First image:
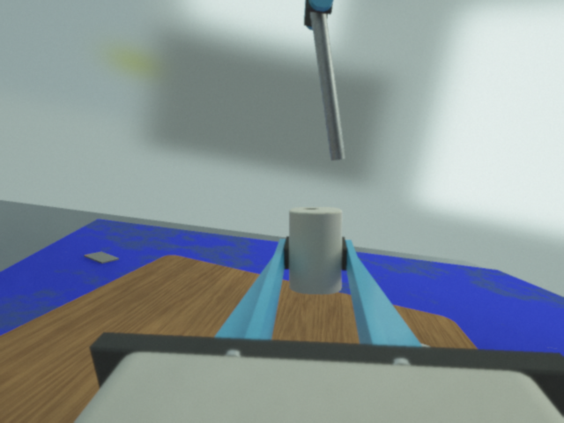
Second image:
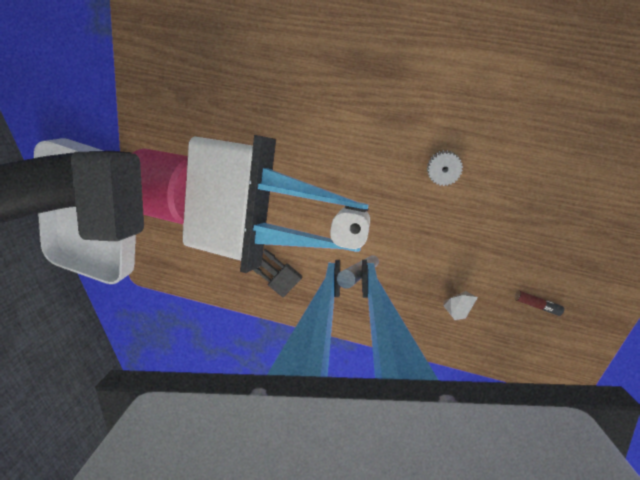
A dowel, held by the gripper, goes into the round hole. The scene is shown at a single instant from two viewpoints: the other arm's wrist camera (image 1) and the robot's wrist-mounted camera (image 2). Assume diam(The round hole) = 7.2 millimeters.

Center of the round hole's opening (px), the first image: (310, 208)
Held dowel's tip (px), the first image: (337, 159)
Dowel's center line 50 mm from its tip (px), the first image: (322, 44)
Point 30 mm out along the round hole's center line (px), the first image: (310, 139)
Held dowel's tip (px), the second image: (372, 261)
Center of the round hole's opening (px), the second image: (355, 228)
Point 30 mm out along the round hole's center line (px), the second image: (351, 238)
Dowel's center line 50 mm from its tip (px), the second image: (358, 271)
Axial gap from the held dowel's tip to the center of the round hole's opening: 22.0 mm
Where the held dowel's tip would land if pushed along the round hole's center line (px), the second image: (373, 252)
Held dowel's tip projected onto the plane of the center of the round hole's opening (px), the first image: (337, 205)

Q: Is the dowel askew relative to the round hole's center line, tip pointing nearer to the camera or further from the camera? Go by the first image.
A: Further

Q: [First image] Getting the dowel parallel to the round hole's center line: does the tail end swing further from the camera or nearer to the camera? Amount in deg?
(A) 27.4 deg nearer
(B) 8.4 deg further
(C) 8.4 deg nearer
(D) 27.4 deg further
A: B

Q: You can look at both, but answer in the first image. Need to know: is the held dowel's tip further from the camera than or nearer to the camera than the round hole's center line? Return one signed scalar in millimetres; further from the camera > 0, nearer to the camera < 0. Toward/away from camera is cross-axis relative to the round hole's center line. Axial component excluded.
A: 14.1

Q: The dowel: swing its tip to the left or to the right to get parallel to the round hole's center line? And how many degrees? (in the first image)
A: Left, 8.5 deg

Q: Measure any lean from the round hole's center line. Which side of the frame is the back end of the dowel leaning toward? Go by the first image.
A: Left

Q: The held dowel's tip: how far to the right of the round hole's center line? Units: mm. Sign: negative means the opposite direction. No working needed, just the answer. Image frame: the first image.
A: 12.0

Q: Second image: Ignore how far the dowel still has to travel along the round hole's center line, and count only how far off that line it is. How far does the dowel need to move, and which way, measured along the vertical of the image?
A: 14.4 mm toward the top

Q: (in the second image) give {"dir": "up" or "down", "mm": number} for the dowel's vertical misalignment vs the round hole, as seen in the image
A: {"dir": "down", "mm": 14.4}

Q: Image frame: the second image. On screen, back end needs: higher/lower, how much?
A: Lower, 9.9°
